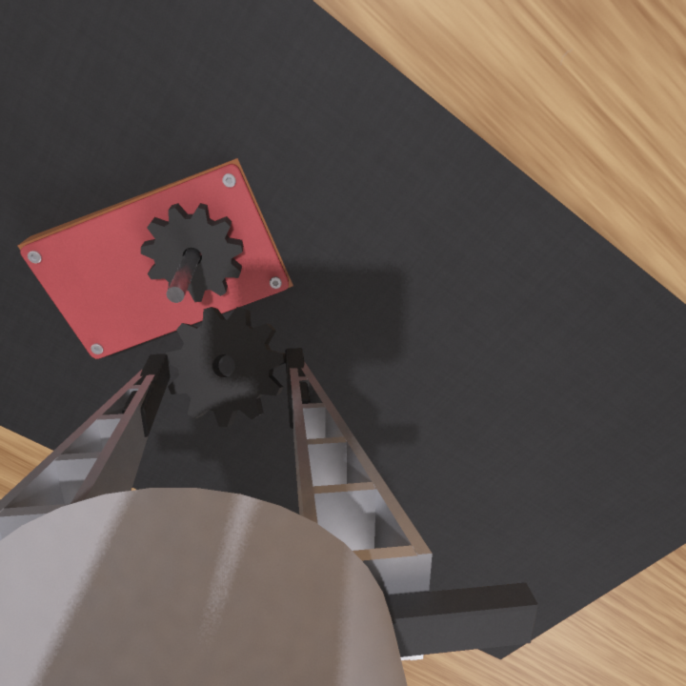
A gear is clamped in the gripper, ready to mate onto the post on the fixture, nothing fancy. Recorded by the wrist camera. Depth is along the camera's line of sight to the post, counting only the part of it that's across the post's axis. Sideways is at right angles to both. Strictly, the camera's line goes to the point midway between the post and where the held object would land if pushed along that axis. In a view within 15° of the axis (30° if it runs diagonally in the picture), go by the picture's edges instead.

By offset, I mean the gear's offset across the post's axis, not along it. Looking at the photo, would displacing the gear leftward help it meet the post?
Yes
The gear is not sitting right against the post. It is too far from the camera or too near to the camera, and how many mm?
Too far from the camera, by 15.4 mm.
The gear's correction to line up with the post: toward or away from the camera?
Toward
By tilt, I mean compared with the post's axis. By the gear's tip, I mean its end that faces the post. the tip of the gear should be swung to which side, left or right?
left
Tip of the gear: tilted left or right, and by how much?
Right by 18°
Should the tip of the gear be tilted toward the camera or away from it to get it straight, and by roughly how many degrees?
Toward the camera, 26°
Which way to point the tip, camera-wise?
Toward the camera.
